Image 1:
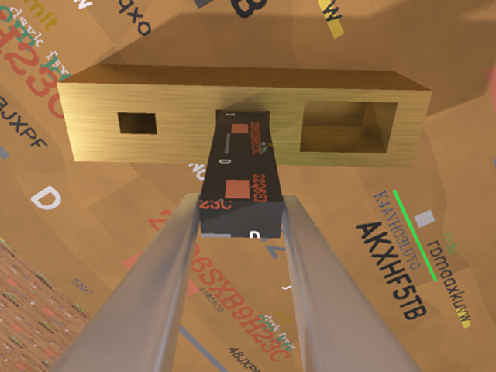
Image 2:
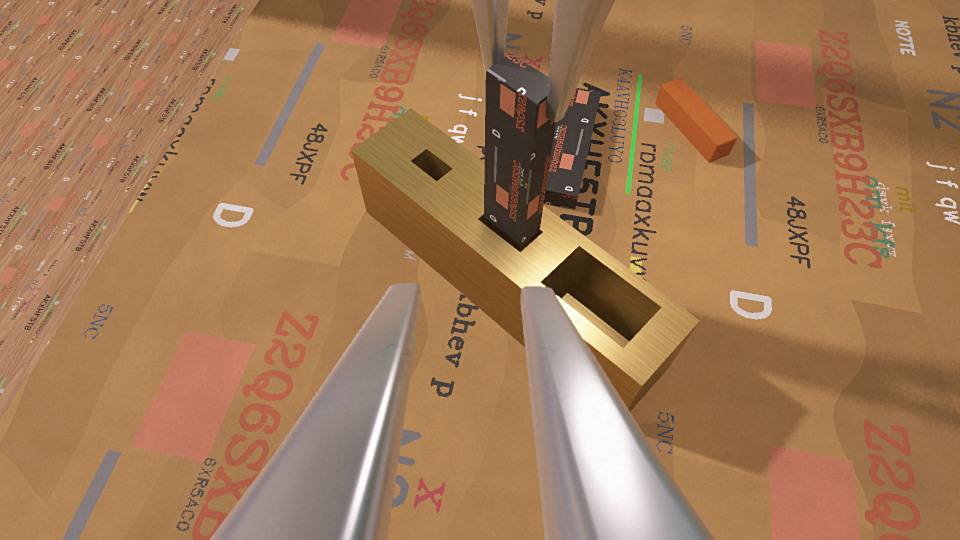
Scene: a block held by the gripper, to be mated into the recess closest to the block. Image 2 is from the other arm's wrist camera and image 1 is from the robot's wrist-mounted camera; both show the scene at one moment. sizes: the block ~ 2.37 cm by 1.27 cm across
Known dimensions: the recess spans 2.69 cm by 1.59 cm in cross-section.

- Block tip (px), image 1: (242, 124)
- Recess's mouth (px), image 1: (242, 125)
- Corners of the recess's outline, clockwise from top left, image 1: (215, 109), (270, 110), (268, 141), (216, 140)
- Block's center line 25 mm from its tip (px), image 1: (242, 143)
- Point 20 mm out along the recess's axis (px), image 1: (242, 140)
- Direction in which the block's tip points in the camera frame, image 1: [0.00, -0.48, 0.87]
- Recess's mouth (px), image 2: (510, 225)
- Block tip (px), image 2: (511, 222)
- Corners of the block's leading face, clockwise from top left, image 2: (483, 216), (502, 200), (539, 229), (521, 245)
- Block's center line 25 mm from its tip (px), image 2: (514, 188)
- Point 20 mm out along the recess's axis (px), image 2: (512, 198)
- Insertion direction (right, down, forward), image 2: [0.00, 0.52, 0.86]
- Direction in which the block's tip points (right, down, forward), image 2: [0.00, 0.52, 0.86]
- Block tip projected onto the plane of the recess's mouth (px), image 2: (511, 224)
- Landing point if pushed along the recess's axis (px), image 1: (242, 124)
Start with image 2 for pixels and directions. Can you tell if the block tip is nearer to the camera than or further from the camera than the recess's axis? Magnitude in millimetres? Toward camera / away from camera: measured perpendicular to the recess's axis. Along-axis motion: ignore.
Further, 0.7 mm
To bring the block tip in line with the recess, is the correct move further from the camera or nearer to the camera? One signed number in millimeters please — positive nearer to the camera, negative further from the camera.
+0.7
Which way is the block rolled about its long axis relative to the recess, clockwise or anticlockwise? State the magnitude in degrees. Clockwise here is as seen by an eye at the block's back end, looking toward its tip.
0°
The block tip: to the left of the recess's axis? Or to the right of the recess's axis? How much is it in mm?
Right, 0.5 mm
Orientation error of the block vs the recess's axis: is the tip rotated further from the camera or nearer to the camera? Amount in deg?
0°
